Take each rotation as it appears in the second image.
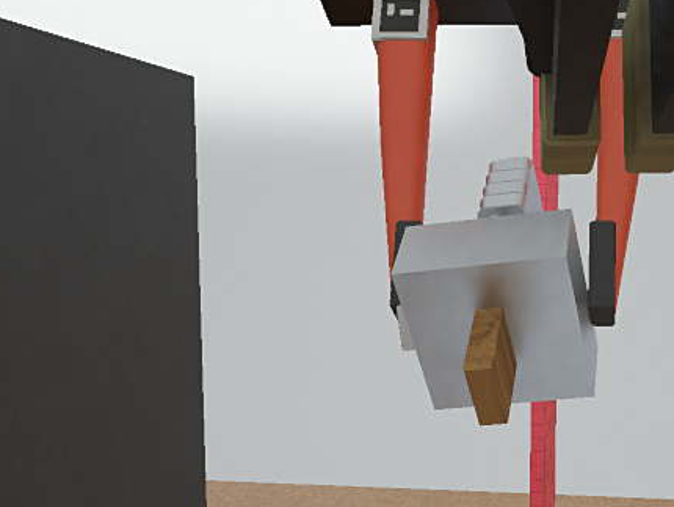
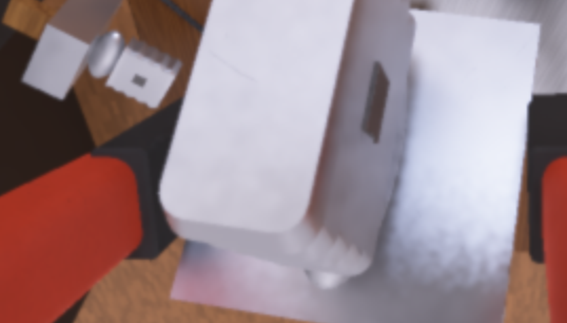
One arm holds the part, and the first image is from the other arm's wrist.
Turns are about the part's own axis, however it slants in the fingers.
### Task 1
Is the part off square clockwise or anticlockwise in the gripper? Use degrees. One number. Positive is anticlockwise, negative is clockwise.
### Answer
-8
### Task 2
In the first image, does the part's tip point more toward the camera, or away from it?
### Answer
toward
